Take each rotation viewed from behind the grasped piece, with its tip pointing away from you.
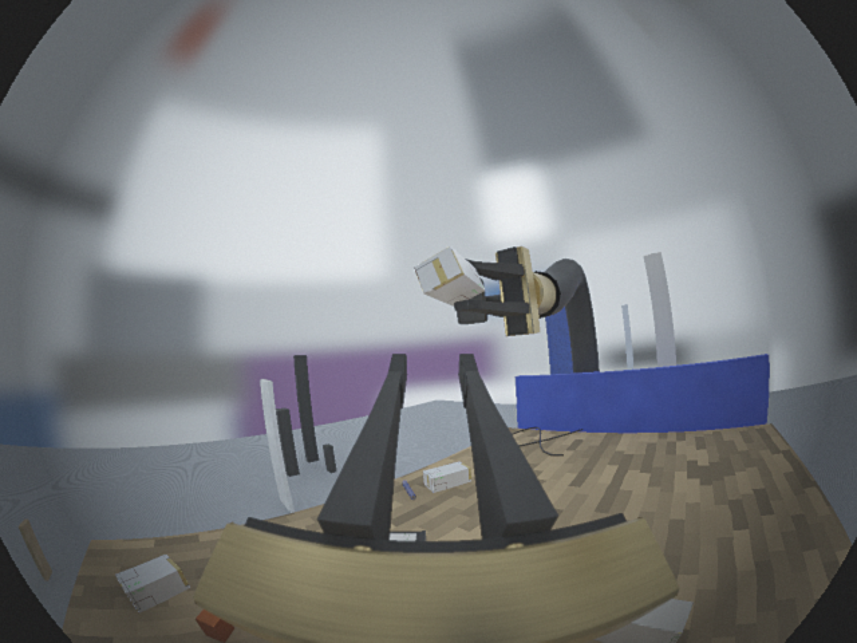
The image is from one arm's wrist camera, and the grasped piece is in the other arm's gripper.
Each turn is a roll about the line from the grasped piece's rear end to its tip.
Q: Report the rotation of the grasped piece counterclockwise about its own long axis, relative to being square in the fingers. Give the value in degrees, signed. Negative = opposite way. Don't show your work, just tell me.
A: -19
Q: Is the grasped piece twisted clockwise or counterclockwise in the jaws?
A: Clockwise
